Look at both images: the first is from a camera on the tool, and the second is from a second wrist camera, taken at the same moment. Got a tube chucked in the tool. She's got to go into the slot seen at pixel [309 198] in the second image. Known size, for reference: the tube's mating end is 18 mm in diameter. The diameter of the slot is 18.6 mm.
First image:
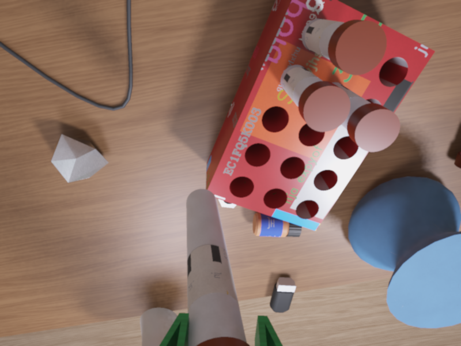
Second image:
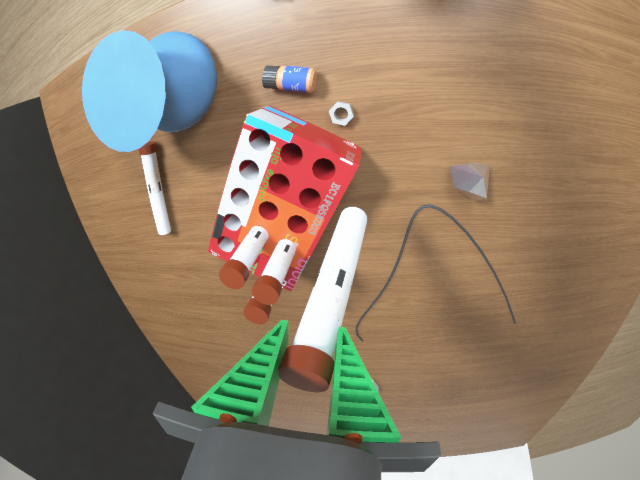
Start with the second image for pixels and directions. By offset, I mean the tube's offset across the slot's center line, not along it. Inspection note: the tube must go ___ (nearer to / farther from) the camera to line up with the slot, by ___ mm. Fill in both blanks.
Farther from, 19 mm

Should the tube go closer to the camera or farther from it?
Farther

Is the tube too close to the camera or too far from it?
Too close

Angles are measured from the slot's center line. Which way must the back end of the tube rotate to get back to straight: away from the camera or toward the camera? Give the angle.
Toward the camera, 7°

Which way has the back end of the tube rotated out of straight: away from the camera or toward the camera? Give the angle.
Away from the camera, 7°

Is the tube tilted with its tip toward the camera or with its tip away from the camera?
It's tilted 7° with its tip toward the camera.

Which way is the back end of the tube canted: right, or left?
It's canted left.

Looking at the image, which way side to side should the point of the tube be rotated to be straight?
Left

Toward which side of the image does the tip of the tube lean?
Right

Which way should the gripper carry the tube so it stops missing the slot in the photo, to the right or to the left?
It should carry it to the left.

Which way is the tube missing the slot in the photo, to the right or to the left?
It's missing it to the right.

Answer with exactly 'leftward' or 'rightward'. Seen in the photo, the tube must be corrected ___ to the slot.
leftward
